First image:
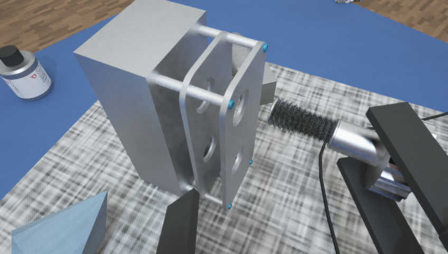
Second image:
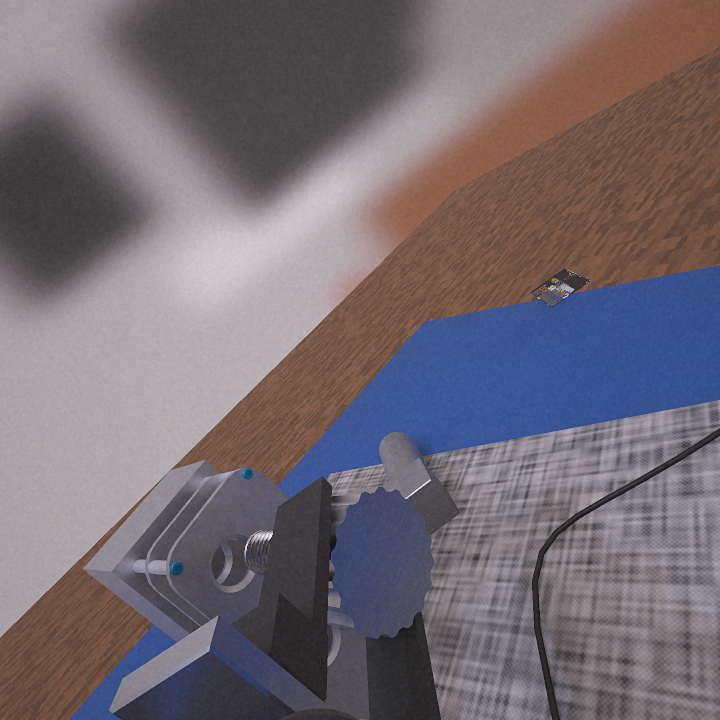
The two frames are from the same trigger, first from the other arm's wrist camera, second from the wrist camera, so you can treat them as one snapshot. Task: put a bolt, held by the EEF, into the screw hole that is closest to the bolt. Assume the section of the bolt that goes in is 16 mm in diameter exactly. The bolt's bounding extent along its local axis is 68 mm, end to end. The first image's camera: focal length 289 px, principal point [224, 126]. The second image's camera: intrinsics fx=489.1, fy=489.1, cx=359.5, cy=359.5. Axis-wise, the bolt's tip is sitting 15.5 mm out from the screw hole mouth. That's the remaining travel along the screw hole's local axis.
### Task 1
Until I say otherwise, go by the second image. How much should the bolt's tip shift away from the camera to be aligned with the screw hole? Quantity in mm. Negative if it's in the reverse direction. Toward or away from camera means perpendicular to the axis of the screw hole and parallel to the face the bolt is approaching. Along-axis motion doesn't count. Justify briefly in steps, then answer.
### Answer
The second image: tip at [262, 551], screw hole at [233, 562]
The first image: tip at [272, 110], screw hole at [241, 107]
Let g be the gap along the axis, d the offset away from the second image's camera, and s the offset downward in the second image
s ≈ -4.2 mm
In the second image it looks 9.7 mm out along the axis: 0.47 g + 0.88 d + 0.02 s = 9.7
In the first image it looks 15.8 mm out along the axis: 0.97 g + 0.23 d - 0.02 s = 15.8
Solving: g = 15.5 mm, d = 2.8 mm
Answer: -2.8
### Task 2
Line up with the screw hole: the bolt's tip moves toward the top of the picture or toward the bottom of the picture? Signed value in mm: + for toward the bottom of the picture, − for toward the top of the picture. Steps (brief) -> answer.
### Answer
Tip at [262, 551], screw hole at [233, 562]
Gap along the axis ≈ 15.5 mm
Pushed straight in, it lands at [241, 551]
Its miss has a component of 11.5 px toward the top of the picture
Scale that way ≈ 2.76 px/mm
Offset = 11.5 / 2.76 = 4.2 mm
Answer: 4.2
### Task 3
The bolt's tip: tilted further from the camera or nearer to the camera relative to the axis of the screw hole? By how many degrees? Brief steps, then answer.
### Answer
Tip at [262, 551]
50 mm back along its center line: [345, 556]
If it were straight, that would be at [348, 551]
The difference has a component of 2.7 px nearer to the camera
At about 2.54 px/mm, that's 2.7 / 2.54 = 1.1 mm
Its rear end leans asin(1.1 / 50) = 1° that way, so its tip points further from the camera
Answer: Further, 1°
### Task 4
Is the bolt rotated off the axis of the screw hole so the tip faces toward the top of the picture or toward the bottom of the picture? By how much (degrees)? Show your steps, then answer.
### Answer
Tip at [262, 551]
50 mm back along its center line: [345, 556]
If it were straight, that would be at [348, 551]
The difference has a component of 5.3 px toward the bottom of the picture
At about 3.57 px/mm, that's 5.3 / 3.57 = 1.5 mm
Its rear end leans asin(1.5 / 50) = 2° that way, so its tip points toward the top of the picture
Answer: Up, 2°
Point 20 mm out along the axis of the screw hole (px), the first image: [277, 120]
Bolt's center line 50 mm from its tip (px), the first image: [371, 147]
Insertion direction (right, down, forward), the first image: [-0.90, -0.34, 0.27]
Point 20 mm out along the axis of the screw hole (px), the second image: [260, 563]
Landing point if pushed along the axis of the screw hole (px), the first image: [244, 101]
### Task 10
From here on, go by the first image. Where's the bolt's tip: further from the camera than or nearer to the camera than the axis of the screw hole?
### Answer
Further
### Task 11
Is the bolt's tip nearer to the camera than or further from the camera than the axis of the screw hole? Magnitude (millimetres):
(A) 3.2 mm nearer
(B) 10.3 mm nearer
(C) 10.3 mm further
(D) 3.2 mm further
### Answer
D
